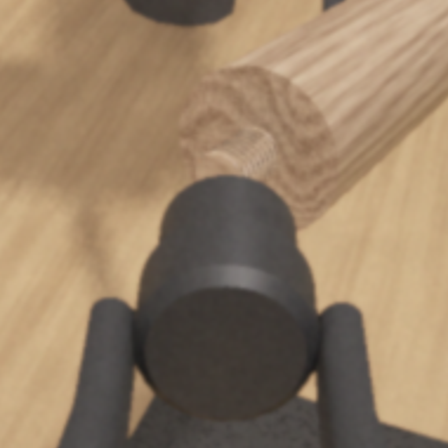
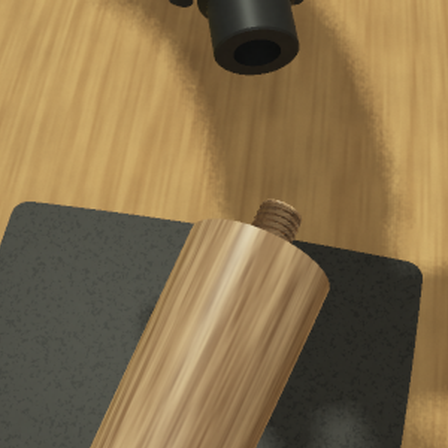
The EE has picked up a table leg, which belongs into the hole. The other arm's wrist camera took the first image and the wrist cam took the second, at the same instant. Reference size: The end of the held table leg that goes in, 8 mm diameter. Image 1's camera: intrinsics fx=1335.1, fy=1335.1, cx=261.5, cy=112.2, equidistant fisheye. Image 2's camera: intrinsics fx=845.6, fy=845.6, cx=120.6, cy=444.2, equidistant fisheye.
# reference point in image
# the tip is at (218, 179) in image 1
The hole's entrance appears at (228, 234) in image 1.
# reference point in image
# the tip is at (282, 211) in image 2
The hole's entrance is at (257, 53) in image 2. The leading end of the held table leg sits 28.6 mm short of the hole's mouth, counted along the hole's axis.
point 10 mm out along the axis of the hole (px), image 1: (229, 193)
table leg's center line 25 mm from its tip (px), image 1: (304, 117)
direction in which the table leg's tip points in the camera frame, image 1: [-0.49, 0.33, -0.81]
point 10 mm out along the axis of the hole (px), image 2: (265, 98)
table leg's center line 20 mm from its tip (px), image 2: (237, 309)
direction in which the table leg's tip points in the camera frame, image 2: [0.43, -0.90, 0.12]
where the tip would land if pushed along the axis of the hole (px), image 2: (259, 75)
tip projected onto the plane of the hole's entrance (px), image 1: (214, 290)

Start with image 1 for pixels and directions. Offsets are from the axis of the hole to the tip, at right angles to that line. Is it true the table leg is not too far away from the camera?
No

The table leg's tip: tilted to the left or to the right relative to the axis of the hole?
left

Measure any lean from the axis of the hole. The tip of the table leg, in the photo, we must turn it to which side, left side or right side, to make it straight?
right

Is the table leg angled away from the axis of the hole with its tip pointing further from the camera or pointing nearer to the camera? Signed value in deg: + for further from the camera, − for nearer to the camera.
-1

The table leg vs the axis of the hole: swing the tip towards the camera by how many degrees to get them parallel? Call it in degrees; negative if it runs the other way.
-1

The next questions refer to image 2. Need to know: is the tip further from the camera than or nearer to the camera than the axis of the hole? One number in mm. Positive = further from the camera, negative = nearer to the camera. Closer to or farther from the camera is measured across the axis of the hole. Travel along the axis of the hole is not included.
7.6
